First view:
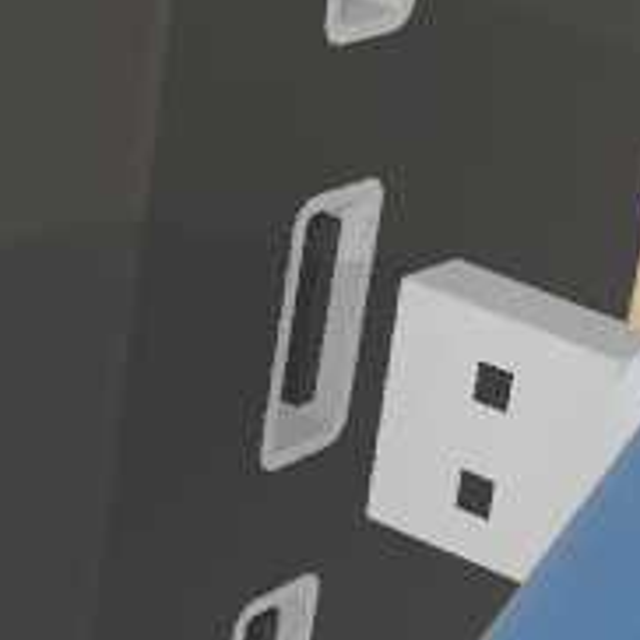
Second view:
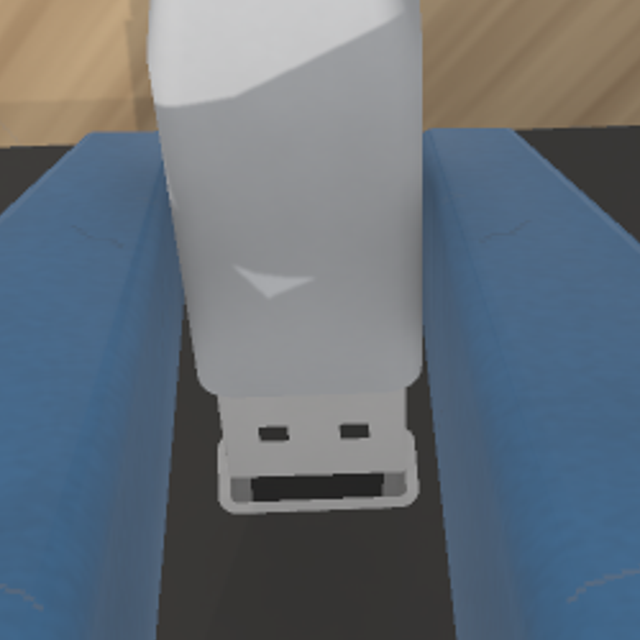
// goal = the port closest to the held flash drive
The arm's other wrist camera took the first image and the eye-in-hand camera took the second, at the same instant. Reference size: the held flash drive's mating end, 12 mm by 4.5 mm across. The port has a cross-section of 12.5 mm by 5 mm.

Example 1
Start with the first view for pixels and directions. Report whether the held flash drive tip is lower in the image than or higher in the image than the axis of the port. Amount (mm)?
1.0 mm lower

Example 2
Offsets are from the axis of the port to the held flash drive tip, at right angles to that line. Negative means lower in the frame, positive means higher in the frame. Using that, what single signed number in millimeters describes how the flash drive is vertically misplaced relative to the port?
-1.0 mm

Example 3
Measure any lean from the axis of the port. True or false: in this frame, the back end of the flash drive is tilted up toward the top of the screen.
True

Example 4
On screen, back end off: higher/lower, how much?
Higher, 2°

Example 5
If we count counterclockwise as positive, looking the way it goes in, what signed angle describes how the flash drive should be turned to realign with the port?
2°

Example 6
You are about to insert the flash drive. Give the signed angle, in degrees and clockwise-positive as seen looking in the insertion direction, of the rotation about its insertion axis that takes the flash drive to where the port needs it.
-2°

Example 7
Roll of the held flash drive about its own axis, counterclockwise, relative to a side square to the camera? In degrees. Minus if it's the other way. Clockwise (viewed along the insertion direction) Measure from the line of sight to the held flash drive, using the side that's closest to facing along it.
26

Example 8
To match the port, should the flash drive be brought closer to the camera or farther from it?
Farther

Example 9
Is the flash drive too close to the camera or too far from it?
Too close
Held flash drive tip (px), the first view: (408, 387)
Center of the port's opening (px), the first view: (321, 325)
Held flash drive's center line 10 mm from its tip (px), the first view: (591, 461)
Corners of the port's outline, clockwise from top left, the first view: (307, 215), (372, 192), (334, 427), (270, 456)
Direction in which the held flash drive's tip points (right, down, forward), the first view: [-0.88, -0.34, 0.34]
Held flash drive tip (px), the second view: (317, 447)
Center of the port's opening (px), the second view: (317, 469)
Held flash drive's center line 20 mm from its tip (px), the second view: (303, 276)
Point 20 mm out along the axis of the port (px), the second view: (317, 308)
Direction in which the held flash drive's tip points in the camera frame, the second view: [0.03, 0.62, 0.78]
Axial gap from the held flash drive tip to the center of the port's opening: 6.7 mm
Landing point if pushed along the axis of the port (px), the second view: (317, 497)
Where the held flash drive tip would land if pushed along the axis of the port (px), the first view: (291, 334)
